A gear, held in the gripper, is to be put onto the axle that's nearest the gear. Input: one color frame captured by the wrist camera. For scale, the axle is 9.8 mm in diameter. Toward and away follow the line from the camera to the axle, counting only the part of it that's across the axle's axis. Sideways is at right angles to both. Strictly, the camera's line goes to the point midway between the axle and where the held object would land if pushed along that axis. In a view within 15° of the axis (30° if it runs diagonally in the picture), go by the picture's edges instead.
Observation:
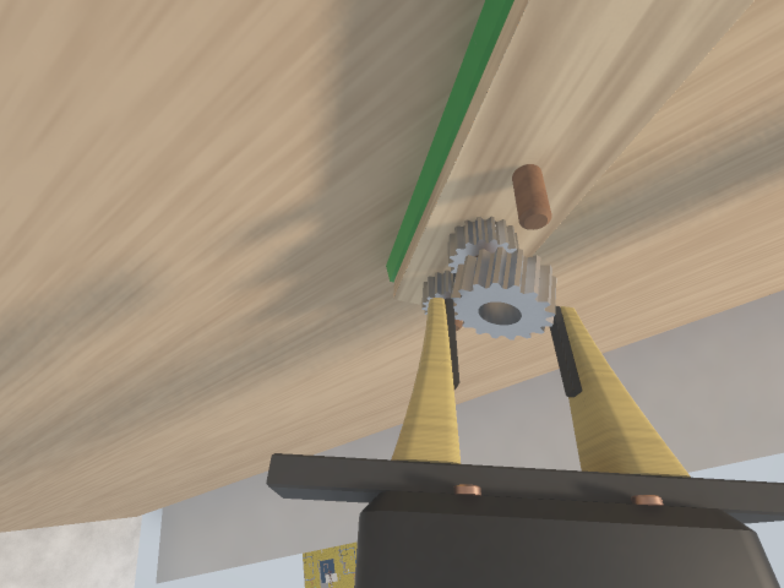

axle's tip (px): (535, 222)
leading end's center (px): (504, 279)
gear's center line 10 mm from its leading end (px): (500, 306)
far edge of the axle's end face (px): (536, 229)
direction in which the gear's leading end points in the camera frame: [0.27, -0.80, 0.53]
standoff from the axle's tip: 19 mm
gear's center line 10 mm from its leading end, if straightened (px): (507, 307)
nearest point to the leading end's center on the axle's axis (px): (545, 270)
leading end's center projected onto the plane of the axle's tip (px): (498, 232)
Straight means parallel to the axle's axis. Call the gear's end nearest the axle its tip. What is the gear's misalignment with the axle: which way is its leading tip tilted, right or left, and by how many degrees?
Right, 11 degrees
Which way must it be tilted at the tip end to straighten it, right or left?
left
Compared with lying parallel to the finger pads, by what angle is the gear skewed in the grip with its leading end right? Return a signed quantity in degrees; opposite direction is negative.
+13
